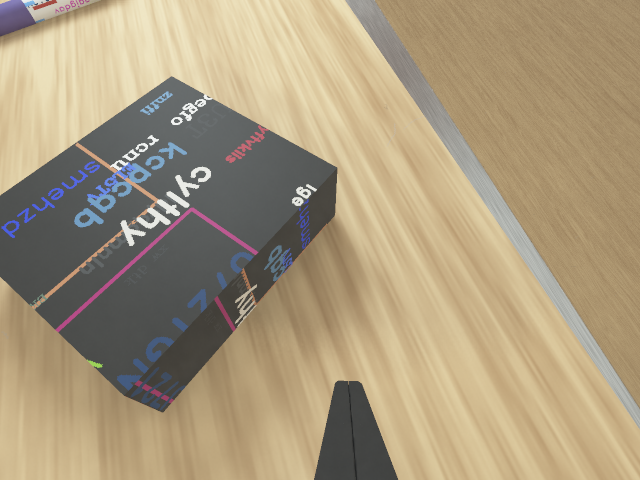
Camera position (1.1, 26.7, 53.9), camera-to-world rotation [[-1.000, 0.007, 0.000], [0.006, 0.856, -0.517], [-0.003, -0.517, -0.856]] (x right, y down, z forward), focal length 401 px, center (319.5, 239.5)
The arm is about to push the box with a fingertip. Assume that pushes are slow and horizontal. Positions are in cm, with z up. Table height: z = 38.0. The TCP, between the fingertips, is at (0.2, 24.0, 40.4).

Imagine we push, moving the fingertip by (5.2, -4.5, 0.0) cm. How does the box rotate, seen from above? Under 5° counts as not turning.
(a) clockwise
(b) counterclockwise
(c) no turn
c
